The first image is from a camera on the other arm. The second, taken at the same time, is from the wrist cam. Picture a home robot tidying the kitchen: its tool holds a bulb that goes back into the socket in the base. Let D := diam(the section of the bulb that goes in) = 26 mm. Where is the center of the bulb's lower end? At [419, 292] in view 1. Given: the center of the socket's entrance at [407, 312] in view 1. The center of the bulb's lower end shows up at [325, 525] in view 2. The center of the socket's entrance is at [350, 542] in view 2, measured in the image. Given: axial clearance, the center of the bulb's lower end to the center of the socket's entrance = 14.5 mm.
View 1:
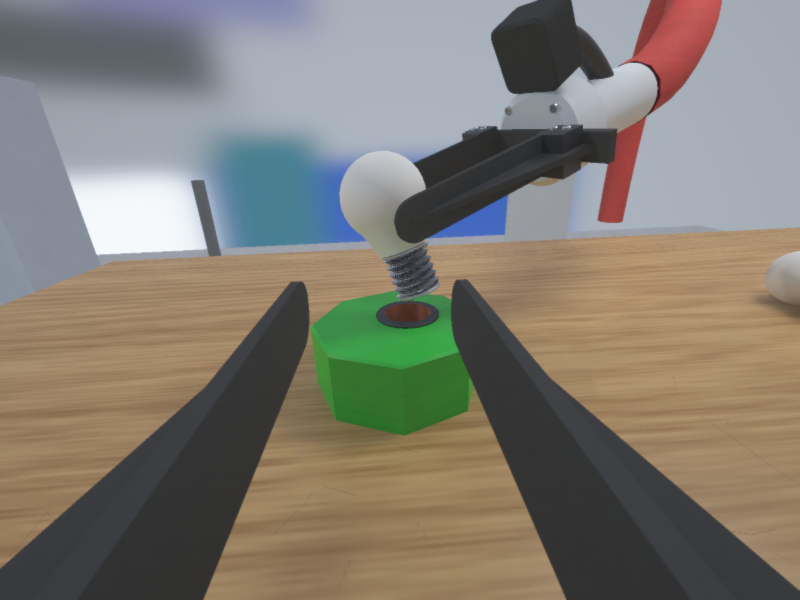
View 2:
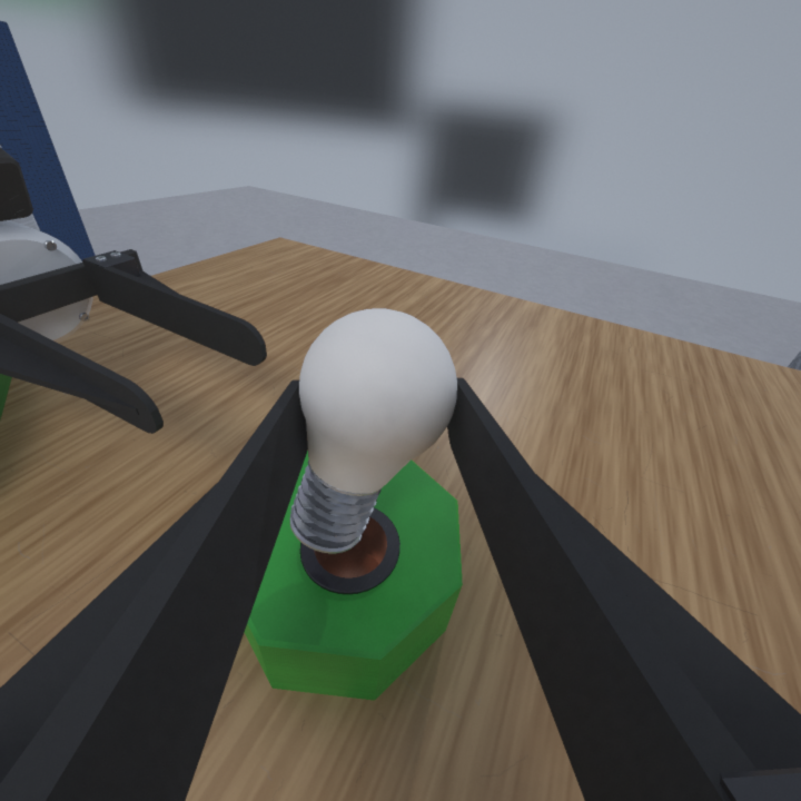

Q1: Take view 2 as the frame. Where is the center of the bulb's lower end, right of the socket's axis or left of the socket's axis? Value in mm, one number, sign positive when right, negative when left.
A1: -8.9
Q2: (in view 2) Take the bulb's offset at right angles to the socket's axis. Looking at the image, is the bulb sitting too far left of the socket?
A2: Yes
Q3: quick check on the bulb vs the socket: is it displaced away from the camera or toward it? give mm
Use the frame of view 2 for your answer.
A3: toward the camera, 2.0 mm
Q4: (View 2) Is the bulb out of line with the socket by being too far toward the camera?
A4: Yes
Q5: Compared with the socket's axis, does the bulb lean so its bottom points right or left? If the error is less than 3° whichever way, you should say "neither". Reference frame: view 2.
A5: left
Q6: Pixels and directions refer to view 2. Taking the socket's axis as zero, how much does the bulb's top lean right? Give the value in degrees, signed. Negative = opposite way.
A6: 18
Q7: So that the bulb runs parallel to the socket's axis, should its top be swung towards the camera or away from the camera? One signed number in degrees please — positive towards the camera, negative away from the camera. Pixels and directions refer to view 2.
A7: 11
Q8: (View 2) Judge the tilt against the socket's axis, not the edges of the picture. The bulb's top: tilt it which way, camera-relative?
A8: Toward the camera.
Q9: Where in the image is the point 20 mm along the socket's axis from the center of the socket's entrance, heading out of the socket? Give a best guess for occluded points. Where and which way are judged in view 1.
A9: [406, 280]
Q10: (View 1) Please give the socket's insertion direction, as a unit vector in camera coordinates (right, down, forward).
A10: [0.03, 0.93, 0.38]
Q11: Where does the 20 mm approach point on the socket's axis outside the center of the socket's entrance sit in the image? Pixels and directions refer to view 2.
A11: [351, 509]
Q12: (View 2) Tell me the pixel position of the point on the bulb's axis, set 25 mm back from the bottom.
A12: [347, 468]
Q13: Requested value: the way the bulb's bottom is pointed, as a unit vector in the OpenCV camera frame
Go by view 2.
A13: [-0.36, 0.86, 0.37]
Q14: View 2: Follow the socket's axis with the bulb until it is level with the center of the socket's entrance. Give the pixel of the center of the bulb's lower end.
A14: [326, 549]
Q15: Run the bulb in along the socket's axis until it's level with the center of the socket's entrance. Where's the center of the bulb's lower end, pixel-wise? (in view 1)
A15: [420, 315]
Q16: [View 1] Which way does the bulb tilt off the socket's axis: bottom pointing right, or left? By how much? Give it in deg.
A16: 20° right
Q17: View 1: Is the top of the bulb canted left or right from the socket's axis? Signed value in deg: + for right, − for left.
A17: -20
